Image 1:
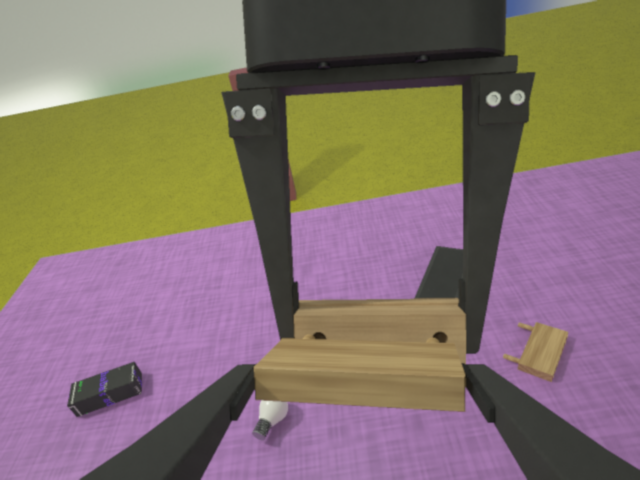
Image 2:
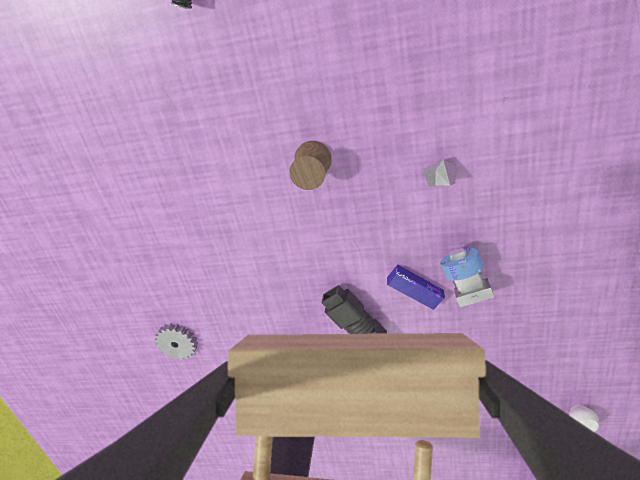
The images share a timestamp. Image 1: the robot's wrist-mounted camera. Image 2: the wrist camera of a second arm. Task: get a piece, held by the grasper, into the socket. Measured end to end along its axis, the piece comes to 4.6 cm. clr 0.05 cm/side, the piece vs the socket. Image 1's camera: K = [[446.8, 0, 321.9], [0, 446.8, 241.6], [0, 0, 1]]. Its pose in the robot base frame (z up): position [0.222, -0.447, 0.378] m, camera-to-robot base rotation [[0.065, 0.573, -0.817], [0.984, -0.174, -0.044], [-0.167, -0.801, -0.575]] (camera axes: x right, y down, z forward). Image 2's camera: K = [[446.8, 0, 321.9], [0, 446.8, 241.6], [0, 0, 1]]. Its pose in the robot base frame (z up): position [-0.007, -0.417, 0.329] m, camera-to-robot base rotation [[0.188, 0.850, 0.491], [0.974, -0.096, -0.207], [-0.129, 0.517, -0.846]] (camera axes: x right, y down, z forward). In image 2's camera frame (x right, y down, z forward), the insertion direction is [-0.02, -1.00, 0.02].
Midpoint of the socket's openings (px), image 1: (378, 339)
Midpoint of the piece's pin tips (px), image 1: (369, 342)
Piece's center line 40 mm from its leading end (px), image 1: (357, 381)
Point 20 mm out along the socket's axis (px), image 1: (379, 356)
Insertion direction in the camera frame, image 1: [0.11, -0.07, 0.99]
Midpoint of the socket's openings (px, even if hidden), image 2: (355, 423)
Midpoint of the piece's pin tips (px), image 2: (343, 435)
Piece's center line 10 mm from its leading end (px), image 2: (341, 470)
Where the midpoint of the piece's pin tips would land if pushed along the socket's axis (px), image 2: (343, 423)
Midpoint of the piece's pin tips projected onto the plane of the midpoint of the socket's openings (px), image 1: (369, 339)
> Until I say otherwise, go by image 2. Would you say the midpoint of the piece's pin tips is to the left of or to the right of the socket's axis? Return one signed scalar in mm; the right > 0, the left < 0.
-3.5
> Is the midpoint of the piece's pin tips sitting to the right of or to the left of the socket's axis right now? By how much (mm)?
Left, 3.5 mm
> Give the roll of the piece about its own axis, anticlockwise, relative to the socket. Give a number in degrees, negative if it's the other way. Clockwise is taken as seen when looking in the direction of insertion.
0
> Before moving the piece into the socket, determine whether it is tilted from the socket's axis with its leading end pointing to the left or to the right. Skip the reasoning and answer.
Right
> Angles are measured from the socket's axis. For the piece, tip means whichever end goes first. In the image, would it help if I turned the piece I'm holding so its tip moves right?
No
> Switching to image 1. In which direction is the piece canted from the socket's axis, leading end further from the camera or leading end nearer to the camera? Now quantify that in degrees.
0°
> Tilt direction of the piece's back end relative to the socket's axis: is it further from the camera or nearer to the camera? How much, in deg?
0°
